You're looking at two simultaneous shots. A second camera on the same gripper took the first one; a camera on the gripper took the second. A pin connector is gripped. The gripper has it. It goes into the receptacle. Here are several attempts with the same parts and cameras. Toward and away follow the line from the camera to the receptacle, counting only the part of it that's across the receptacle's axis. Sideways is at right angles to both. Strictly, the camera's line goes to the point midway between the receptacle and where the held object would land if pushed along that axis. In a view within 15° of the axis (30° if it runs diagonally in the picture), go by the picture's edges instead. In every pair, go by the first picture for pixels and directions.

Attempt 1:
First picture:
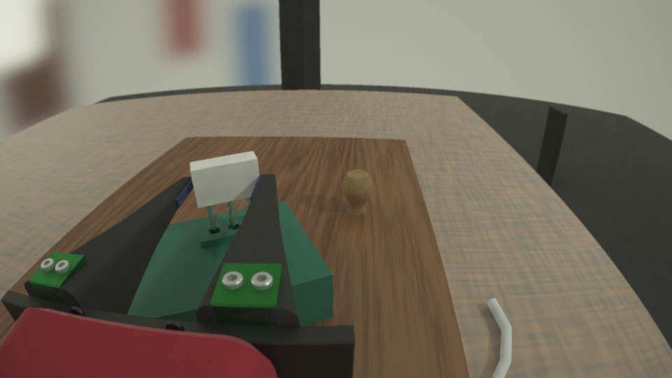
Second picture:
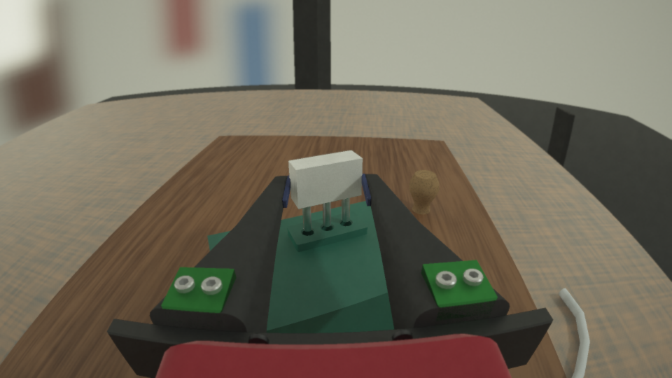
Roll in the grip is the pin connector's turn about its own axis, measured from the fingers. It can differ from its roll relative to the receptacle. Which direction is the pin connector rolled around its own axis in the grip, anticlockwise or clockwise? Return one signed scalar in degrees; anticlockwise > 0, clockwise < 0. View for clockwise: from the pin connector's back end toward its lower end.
21.8

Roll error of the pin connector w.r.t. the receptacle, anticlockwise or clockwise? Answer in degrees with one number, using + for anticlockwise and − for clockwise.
0.0

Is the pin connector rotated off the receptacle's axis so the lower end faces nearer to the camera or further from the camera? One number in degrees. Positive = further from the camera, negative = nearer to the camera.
-0.3

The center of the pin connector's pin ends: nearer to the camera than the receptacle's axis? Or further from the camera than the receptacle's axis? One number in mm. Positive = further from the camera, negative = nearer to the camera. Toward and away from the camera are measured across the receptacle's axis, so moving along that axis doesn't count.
0.3
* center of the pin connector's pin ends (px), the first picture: [233, 223]
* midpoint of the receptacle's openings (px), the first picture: [233, 225]

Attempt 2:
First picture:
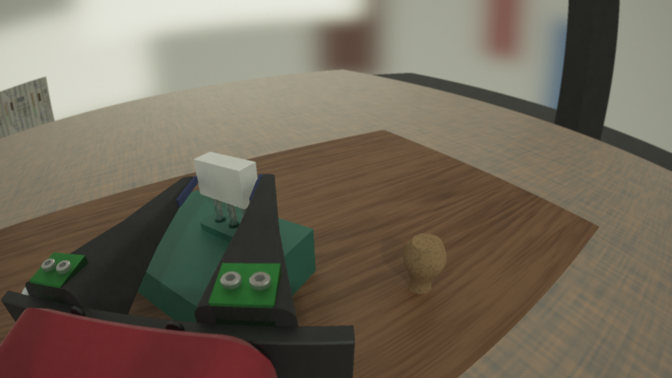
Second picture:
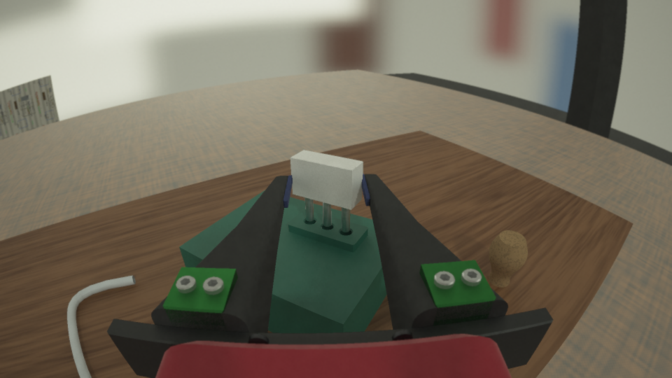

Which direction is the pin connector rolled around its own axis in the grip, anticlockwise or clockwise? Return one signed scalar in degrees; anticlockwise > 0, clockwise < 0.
-30.6

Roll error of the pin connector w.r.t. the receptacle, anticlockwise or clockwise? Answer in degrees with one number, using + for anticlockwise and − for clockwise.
0.0

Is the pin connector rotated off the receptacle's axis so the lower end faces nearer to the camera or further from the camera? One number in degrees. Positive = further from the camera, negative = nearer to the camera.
0.0

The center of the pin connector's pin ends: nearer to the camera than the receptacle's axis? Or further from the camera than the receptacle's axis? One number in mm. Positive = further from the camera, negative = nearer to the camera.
0.3
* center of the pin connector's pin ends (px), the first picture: [233, 223]
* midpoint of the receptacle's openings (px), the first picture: [233, 224]

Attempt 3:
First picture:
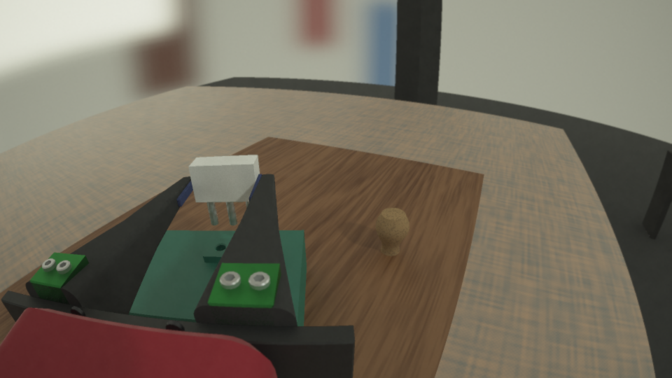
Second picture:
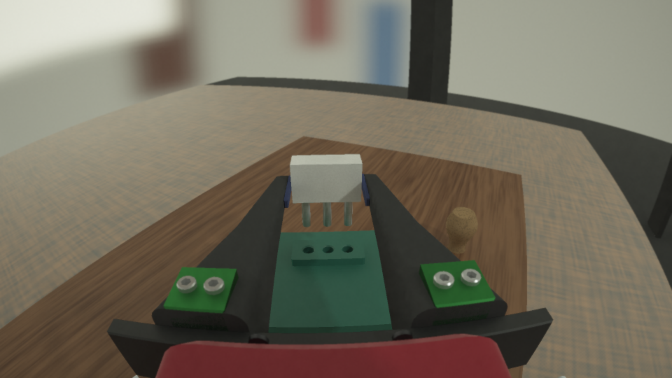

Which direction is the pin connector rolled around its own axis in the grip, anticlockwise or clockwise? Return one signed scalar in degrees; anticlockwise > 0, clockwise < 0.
0.0

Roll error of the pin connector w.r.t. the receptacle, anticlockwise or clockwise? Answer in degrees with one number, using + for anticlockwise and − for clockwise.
0.0

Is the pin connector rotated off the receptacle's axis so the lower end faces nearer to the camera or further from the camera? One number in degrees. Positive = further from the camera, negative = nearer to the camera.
0.0

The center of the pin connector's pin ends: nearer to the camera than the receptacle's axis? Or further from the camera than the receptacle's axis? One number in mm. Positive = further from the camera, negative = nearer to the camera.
0.0
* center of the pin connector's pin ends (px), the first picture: [233, 223]
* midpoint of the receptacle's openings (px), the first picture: [238, 247]

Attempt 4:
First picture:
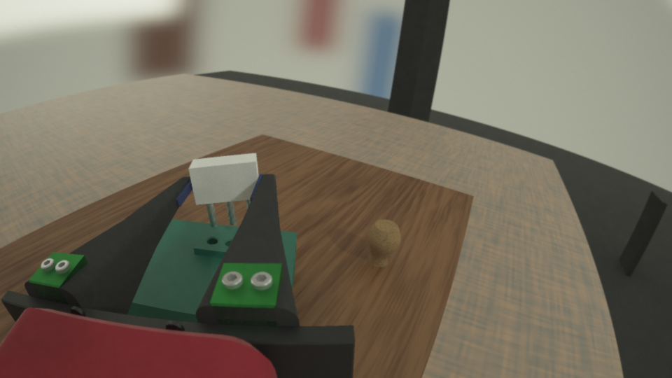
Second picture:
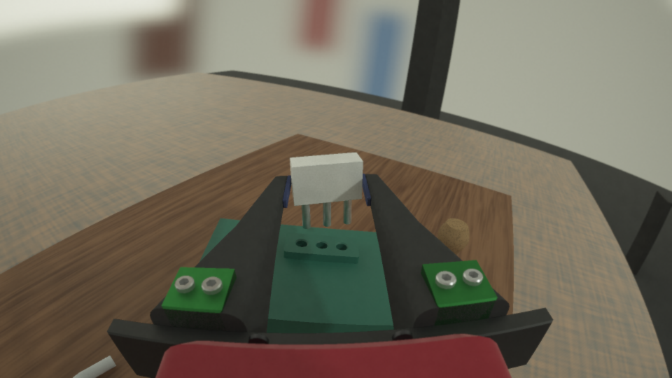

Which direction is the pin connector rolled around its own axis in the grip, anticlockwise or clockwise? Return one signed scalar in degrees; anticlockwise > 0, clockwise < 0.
9.4

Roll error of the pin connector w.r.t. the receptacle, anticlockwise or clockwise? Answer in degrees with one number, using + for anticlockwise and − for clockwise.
9.4

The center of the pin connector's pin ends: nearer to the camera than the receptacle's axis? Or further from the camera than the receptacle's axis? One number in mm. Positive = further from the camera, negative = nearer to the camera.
1.6
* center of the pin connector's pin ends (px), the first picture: [233, 223]
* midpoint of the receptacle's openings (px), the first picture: [230, 242]

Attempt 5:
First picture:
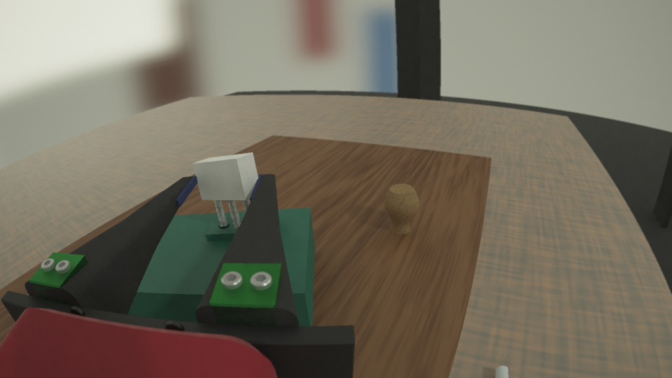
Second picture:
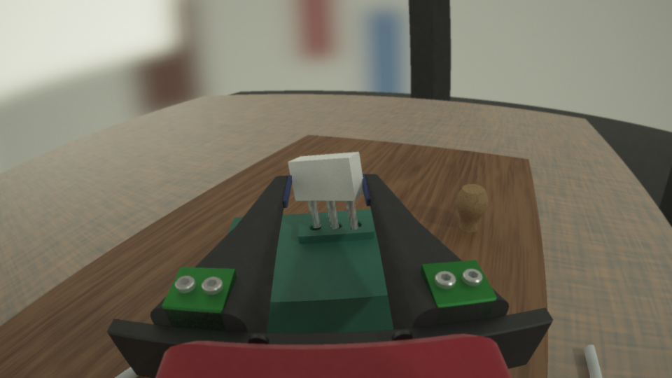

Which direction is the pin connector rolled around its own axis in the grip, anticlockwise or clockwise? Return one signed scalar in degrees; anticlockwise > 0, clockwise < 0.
-28.8

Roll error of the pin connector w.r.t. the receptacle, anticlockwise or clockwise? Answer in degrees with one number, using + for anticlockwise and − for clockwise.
-27.8

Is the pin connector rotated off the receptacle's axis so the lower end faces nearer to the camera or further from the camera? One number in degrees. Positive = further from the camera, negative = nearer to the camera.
-11.1

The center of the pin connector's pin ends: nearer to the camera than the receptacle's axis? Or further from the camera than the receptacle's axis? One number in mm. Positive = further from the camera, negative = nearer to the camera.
-7.1
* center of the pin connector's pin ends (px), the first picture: [238, 226]
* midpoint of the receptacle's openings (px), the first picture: [242, 224]

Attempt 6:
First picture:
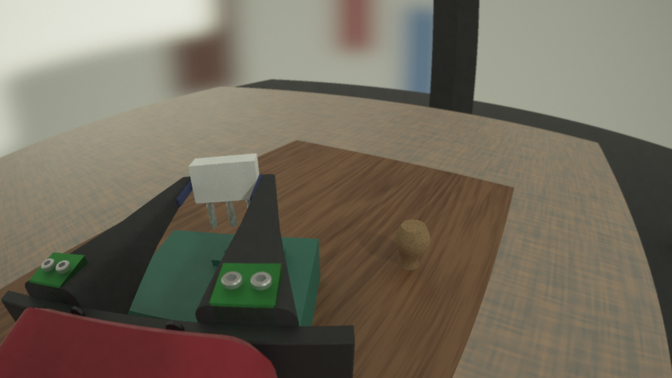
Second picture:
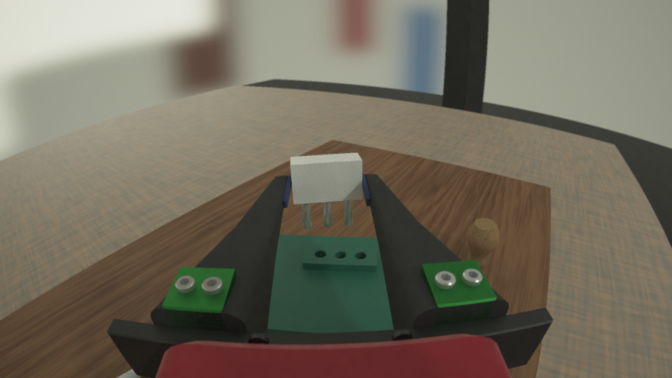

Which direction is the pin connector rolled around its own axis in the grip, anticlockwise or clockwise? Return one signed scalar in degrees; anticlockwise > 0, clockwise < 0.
5.1

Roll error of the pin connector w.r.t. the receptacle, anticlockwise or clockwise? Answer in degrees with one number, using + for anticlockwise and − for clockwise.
11.5

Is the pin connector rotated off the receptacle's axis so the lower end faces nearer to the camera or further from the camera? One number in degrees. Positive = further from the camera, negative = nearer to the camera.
-2.7

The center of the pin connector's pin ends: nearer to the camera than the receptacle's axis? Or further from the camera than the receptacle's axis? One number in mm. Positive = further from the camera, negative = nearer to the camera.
5.3
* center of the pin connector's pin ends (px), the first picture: [233, 224]
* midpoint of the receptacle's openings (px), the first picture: [248, 252]
